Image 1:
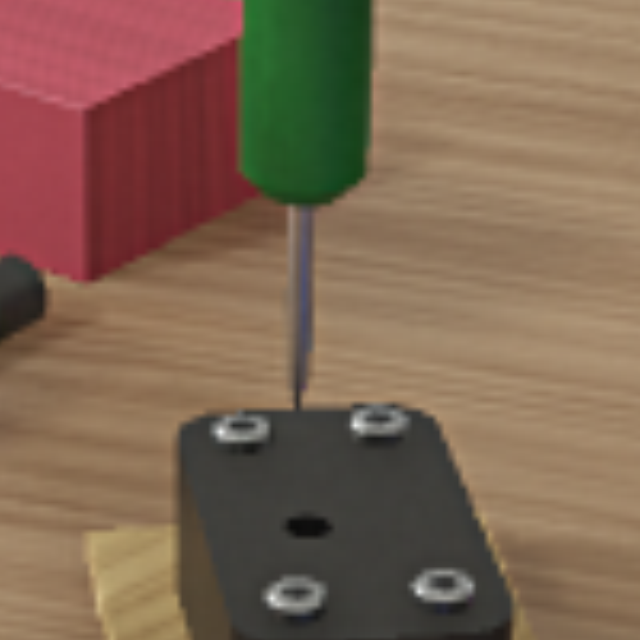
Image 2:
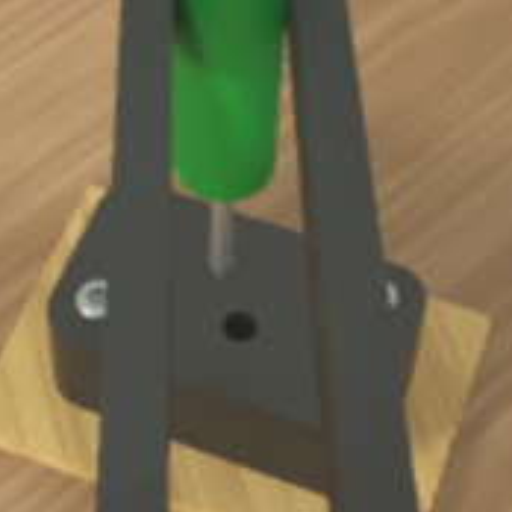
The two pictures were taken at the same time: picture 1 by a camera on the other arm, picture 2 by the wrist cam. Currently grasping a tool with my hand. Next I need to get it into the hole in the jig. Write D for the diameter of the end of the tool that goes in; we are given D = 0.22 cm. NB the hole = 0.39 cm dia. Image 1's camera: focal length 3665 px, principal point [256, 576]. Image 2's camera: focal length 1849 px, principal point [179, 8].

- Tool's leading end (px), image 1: [296, 408]
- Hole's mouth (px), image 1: [308, 527]
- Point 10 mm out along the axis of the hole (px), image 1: [311, 417]
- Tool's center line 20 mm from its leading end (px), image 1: [303, 180]
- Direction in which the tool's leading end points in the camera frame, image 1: [-0.02, 0.87, 0.50]
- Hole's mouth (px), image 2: [240, 326]
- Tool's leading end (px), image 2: [220, 278]
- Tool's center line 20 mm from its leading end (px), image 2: [223, 166]
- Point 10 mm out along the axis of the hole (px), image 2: [242, 276]
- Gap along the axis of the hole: 10 mm
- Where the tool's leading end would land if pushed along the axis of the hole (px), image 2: [218, 326]
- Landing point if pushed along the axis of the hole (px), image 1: [293, 514]
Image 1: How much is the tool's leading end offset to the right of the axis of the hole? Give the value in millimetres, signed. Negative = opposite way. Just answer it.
-1
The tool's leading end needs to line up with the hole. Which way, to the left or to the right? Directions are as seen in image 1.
Right
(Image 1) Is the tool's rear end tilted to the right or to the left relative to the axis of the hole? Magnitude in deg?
0 degrees
